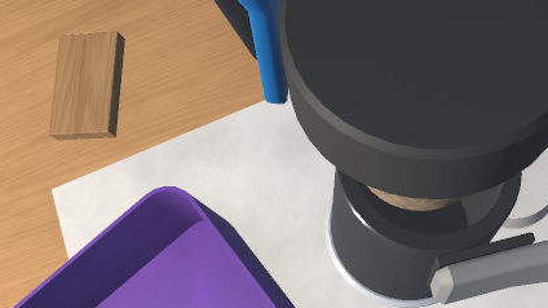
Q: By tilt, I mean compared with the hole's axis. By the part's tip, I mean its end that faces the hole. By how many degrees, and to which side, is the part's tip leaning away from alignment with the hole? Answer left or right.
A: 6 degrees, right
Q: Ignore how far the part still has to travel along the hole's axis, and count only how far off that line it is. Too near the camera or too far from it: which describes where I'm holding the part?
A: Too near the camera.
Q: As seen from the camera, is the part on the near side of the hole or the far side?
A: near
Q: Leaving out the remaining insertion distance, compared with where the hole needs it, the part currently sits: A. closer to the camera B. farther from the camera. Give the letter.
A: A
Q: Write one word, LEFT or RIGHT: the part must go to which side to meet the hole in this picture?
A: RIGHT
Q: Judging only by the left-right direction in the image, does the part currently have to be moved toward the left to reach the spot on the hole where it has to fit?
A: No
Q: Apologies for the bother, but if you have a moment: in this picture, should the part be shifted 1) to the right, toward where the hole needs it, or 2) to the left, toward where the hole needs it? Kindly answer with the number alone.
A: 1
